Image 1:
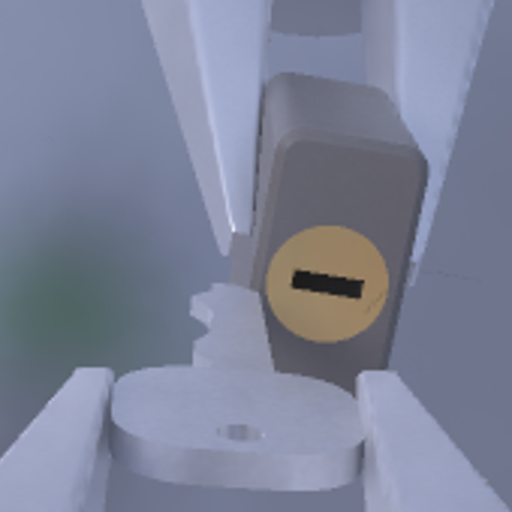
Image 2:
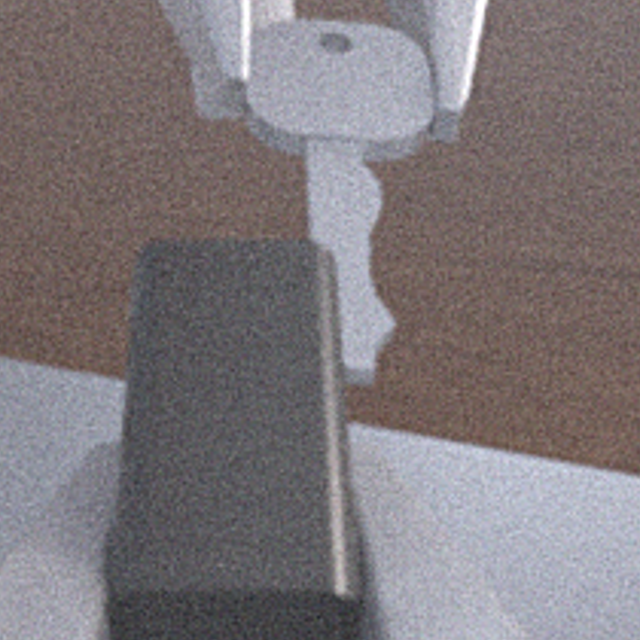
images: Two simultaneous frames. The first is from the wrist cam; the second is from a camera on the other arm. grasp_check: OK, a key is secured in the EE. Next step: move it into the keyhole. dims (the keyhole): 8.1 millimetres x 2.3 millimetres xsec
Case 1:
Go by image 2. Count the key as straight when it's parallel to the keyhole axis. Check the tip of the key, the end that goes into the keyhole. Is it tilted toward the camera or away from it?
Away from it
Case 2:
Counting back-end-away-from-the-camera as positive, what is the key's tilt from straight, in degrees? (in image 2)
-3 degrees
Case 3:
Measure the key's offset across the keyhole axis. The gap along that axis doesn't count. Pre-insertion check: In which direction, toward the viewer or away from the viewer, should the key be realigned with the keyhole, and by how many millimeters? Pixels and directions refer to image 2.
Toward the viewer, 3 mm
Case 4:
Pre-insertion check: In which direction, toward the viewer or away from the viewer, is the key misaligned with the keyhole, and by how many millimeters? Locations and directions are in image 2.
Away from the viewer, 3 mm
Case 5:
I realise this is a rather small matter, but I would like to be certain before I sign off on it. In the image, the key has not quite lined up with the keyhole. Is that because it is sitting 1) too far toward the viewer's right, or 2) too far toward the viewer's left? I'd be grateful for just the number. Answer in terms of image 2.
1
